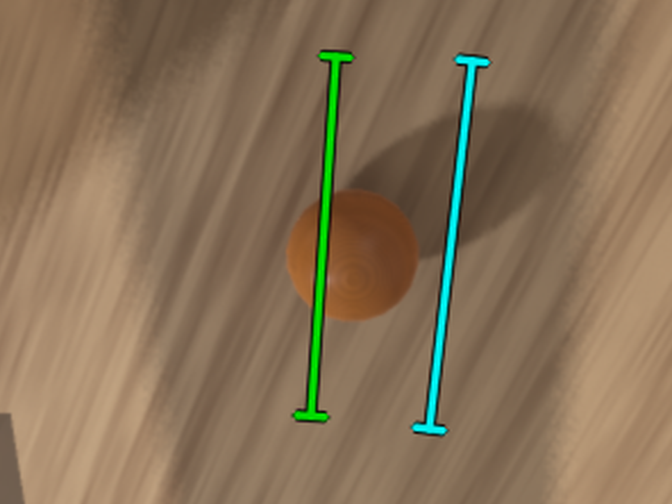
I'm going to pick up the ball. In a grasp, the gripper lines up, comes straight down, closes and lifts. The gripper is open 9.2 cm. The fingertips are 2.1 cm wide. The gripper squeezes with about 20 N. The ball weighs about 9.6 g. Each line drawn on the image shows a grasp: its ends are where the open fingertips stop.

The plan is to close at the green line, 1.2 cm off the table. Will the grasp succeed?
Yes.
